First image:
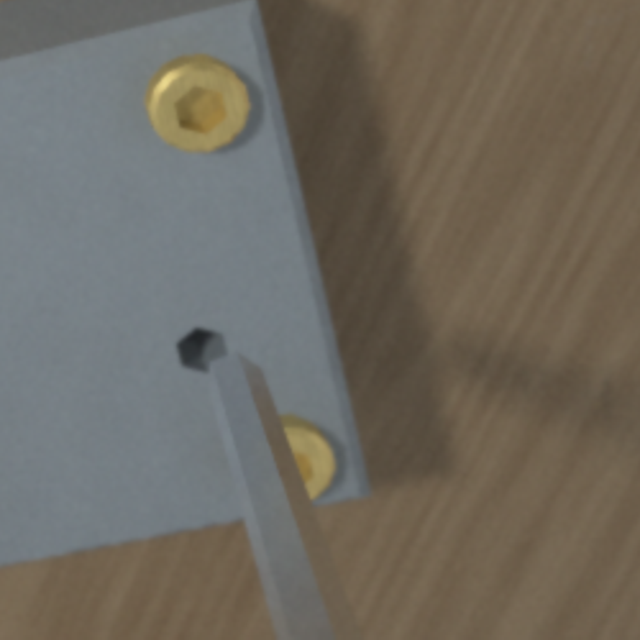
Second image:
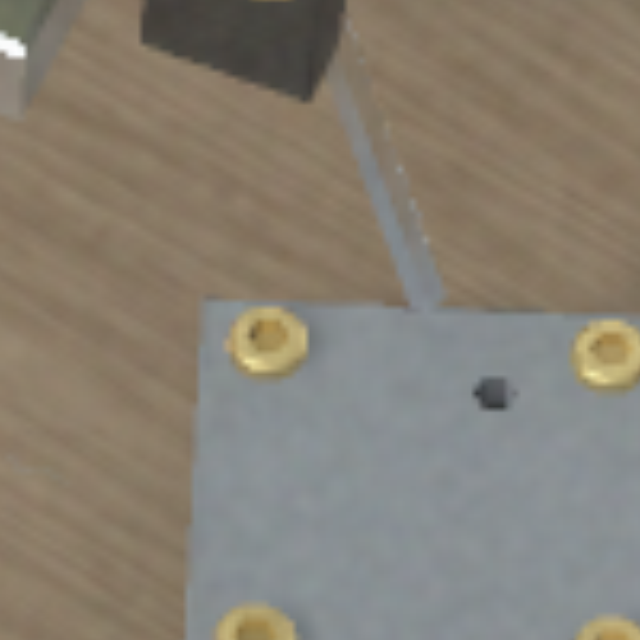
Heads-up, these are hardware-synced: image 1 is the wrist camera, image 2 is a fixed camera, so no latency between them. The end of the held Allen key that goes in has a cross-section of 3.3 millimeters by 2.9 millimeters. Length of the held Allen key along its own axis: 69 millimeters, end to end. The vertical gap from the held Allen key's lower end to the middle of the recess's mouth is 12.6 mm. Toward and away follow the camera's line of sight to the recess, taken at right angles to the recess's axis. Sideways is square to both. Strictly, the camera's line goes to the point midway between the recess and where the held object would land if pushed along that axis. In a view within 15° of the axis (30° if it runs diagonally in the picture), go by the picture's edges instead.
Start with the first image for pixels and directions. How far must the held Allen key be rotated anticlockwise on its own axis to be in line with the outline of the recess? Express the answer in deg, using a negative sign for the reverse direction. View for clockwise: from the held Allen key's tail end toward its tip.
18
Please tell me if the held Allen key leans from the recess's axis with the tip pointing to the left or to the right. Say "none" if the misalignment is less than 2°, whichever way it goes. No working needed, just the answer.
right
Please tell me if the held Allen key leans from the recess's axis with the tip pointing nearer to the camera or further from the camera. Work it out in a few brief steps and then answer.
If it were straight, the held Allen key would be seen about 35° from end-on
It's seen about 21° from end-on
Its tail end leans 35 - 21 = 14° nearer to the camera, so its tip points further from the camera
Final answer: further
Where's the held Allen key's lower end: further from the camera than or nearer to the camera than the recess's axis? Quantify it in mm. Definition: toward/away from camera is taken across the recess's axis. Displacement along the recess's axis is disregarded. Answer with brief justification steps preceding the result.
The first image: tip at (234, 377), recess at (202, 350)
The second image: tip at (427, 294), recess at (495, 393)
Let g be the gap along the axis, d the offset away from the first image's camera, and s the offset to the right in the first image
s ≈ 1.2 mm
In the first image it looks 2.0 mm out along the axis: 0.55 g + 0.83 d - 0.01 s = 2.0
In the second image it looks -6.1 mm across the axis (right is positive): 0.98 d - 0.21 s = -6.1
Solving: g = 12.7 mm, d = -6.0 mm
Final answer: 6.0 mm nearer
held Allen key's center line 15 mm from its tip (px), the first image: (269, 487)
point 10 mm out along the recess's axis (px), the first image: (239, 438)
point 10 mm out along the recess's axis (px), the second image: (502, 320)
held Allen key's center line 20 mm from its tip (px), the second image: (376, 155)
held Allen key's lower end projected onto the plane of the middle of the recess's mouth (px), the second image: (420, 387)
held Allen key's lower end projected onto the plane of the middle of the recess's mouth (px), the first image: (187, 272)
